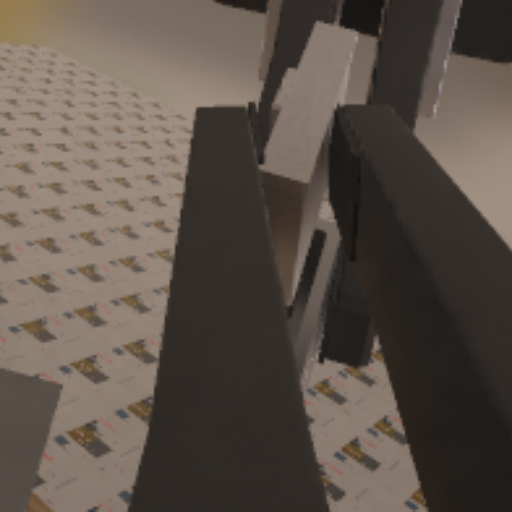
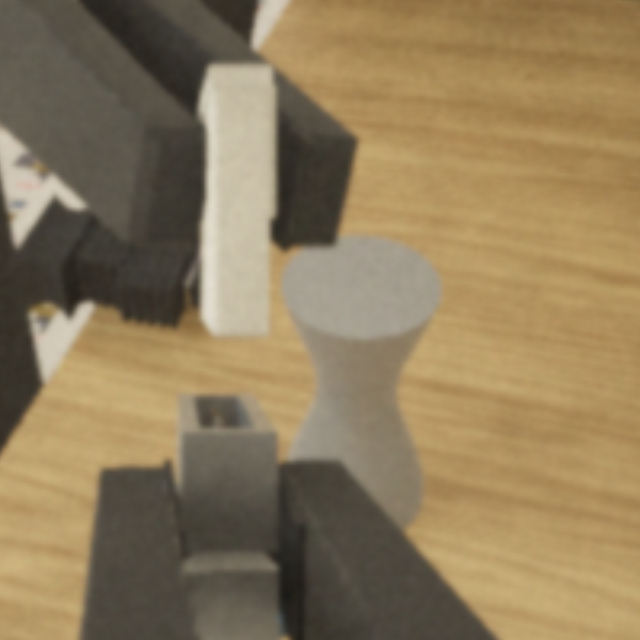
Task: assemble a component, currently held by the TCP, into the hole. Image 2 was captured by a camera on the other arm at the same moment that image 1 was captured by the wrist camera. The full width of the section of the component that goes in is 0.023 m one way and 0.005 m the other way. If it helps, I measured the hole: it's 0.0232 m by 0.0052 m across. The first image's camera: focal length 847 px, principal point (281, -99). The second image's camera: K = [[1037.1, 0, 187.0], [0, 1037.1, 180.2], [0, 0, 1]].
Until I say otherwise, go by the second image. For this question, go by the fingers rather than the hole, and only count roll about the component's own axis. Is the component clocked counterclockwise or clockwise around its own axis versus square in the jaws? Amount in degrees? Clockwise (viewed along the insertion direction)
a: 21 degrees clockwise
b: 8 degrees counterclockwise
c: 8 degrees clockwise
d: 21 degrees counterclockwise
a
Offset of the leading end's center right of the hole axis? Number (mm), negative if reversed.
1.3
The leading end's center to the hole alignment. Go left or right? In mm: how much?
1.3 mm left
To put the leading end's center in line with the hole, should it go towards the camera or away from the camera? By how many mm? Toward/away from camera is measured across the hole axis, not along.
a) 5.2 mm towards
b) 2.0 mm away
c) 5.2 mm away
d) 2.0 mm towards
c
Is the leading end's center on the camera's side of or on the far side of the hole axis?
Camera's side
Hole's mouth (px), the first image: (287, 299)
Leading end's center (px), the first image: (296, 223)
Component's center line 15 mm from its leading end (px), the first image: (306, 145)
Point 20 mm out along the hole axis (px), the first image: (299, 202)
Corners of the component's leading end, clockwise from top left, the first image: (301, 151), (335, 161), (290, 308), (250, 296)
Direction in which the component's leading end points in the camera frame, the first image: [-0.07, 0.83, 0.55]
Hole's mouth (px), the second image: (221, 410)
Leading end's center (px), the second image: (233, 328)
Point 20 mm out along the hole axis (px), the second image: (220, 216)
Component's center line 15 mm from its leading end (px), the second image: (232, 176)
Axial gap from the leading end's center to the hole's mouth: 8.7 mm
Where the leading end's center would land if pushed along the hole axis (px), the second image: (233, 417)
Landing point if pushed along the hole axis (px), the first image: (291, 263)
